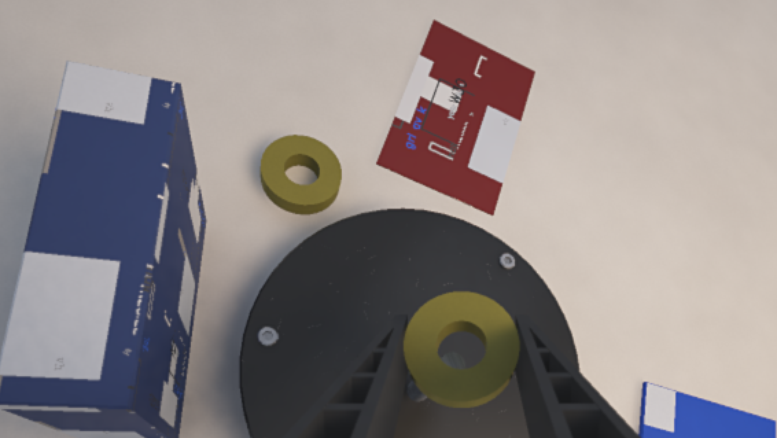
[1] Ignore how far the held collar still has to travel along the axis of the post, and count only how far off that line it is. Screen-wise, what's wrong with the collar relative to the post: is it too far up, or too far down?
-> It's too far up on the screen.
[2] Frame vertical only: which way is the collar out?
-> Toward the top
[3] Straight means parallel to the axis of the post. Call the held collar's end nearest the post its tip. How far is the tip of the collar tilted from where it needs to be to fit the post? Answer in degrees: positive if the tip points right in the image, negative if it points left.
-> +19°
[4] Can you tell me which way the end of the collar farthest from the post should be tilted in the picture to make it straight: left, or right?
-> Right
